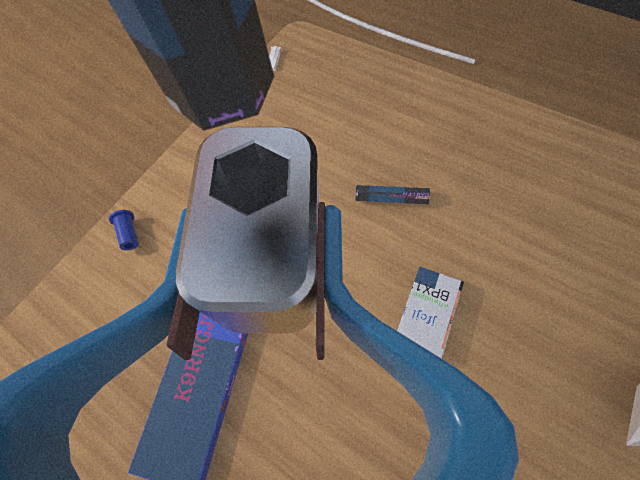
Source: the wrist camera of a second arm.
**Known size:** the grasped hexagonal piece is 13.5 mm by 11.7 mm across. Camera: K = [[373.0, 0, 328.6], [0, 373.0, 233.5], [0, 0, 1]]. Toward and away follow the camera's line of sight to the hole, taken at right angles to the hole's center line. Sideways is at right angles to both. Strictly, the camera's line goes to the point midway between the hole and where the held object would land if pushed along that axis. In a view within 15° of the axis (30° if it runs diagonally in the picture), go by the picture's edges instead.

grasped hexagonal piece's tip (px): x=223, y=90
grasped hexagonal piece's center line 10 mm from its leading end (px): x=190, y=13
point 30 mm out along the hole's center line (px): x=198, y=26
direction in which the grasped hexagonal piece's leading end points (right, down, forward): [0.09, 0.46, 0.88]
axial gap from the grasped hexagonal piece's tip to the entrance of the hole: 22.3 mm
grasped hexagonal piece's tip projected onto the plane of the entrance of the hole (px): x=255, y=183
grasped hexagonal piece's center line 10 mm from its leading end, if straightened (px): x=197, y=17
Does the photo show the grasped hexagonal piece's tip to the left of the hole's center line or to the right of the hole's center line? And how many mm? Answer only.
right, 0.3 mm
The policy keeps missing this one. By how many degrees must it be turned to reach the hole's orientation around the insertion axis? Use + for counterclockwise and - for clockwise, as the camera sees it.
13°
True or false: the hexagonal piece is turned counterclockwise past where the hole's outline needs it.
False
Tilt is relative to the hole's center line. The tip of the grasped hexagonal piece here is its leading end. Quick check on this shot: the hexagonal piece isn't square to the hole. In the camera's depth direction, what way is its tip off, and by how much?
Toward the camera, 5°
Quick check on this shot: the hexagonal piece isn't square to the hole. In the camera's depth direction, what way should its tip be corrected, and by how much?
Away from the camera, 5°
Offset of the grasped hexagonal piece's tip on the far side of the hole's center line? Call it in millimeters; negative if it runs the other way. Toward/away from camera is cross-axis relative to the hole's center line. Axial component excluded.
-1.8
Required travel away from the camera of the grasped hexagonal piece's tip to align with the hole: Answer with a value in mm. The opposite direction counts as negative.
+1.8
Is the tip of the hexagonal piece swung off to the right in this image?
Yes.
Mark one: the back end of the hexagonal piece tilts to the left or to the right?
left
